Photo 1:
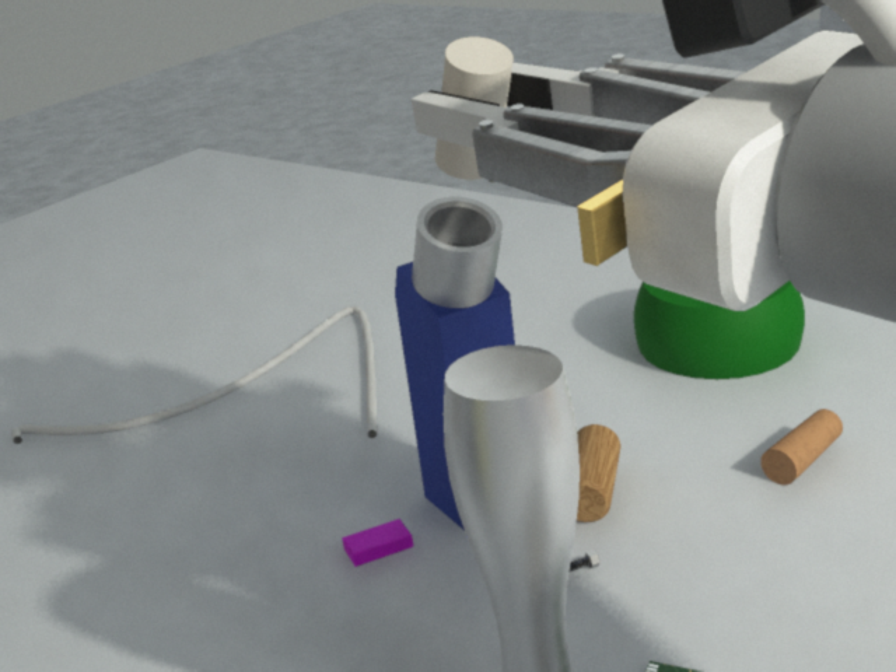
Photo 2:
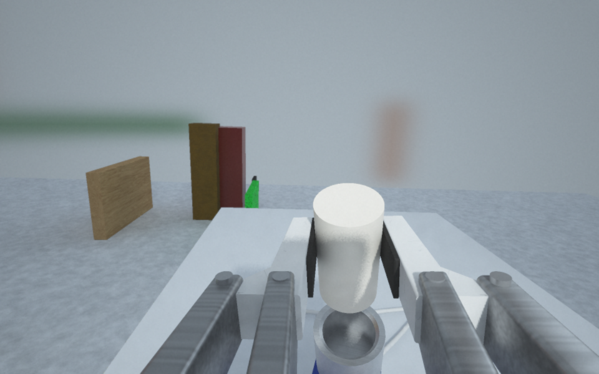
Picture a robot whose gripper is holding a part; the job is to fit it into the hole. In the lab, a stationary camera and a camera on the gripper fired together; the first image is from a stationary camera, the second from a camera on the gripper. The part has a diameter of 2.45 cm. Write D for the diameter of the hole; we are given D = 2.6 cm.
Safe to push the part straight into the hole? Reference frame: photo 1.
Yes. It's lined up and straight, so push it straight in.
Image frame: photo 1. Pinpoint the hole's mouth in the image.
(459, 223)
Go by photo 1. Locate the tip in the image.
(466, 160)
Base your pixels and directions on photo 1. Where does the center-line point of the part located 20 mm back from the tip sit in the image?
(471, 117)
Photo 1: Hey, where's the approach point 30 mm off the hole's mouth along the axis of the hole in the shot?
(467, 164)
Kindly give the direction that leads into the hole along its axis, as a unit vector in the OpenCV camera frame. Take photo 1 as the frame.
[-0.09, 0.71, 0.70]
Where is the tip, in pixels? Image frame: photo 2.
(347, 287)
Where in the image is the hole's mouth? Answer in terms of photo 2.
(348, 329)
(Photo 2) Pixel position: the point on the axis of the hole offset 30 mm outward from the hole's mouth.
(349, 290)
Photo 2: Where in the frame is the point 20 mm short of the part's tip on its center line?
(347, 255)
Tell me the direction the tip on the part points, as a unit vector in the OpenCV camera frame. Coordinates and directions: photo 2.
[0.08, 0.81, 0.57]
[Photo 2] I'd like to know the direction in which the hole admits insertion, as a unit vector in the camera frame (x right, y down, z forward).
[0.08, 0.81, 0.57]
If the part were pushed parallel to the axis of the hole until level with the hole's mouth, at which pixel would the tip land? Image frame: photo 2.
(347, 329)
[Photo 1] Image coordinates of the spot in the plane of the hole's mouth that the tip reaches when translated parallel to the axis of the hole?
(458, 224)
